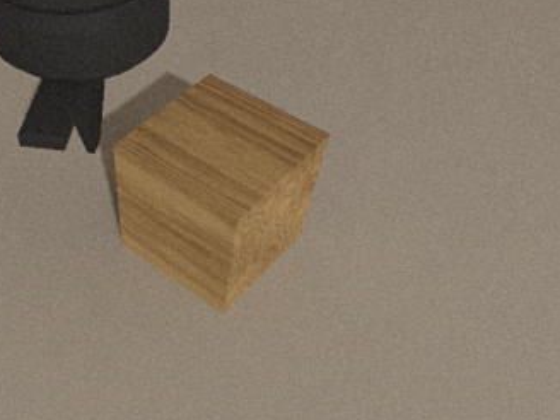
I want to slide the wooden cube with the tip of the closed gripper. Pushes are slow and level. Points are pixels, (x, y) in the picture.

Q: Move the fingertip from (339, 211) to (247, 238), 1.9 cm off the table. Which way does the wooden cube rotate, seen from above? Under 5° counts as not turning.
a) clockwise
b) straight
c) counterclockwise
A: a
